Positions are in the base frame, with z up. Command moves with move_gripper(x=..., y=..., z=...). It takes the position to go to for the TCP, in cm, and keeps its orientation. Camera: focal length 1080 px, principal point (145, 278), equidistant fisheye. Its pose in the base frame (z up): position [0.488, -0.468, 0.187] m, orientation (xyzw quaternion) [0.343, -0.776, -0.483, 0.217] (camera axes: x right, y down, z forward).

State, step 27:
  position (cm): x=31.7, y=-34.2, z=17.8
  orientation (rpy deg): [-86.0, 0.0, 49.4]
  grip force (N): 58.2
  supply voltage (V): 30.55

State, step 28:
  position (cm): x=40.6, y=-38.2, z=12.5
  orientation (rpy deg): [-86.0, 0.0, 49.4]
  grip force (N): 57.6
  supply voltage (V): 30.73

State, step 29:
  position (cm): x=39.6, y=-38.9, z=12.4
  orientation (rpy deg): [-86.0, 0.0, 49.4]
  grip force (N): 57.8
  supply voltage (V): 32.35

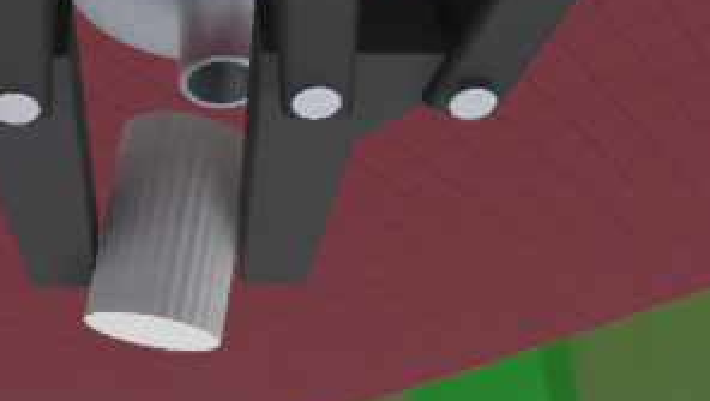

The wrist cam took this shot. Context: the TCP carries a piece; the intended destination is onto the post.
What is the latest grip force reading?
57.8 N
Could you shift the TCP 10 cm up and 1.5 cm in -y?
move_gripper(x=39.6, y=-40.4, z=22.4)
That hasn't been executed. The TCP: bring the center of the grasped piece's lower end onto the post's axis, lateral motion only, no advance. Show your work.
Now at x=39.6, y=-38.9, z=12.4
Move by x=-0.4, y=-0.3, z=0.0
x: 39.6 - 0.4 = 39.2
y: -38.9 - 0.3 = -39.2
z: 12.4 + 0.0 = 12.4
Final answer: move_gripper(x=39.2, y=-39.2, z=12.4)
